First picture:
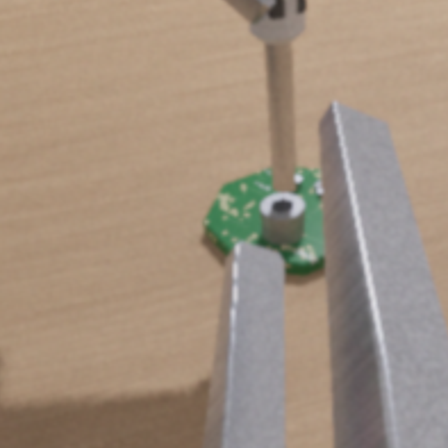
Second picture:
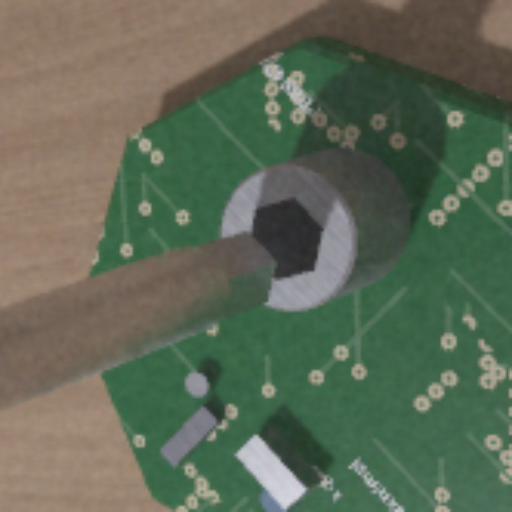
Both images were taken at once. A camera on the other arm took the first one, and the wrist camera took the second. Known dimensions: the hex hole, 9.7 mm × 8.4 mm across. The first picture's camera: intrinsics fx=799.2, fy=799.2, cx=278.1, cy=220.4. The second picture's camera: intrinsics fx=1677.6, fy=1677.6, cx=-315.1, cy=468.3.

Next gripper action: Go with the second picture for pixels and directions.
Shift the gripped screwdriver 1.6 mm toward the top of the picture and 2.2 mm to the near side. Then slide it straight in.
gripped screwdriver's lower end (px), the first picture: (284, 187)
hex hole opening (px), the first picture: (282, 205)
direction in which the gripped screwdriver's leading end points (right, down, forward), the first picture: [0.04, 0.80, 0.60]
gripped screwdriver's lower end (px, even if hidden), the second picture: (242, 270)
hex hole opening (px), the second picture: (284, 239)
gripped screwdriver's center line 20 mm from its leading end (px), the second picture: (135, 309)
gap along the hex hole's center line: 6.3 mm
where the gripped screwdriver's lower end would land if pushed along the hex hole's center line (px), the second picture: (272, 259)
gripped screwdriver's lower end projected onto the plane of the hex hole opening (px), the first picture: (285, 201)
